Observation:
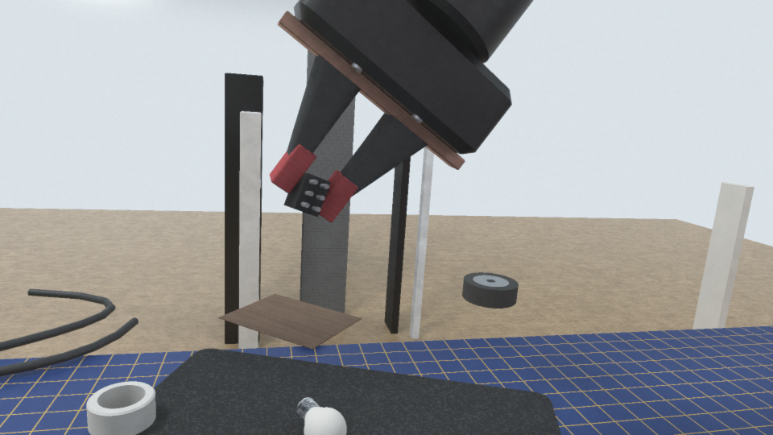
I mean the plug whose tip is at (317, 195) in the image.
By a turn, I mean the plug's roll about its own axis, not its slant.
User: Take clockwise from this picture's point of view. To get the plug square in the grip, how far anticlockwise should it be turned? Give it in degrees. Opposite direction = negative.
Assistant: -14
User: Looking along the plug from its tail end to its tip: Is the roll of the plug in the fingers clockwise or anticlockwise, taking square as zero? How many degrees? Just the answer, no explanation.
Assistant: 14 degrees clockwise
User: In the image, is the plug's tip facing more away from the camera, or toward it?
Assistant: toward
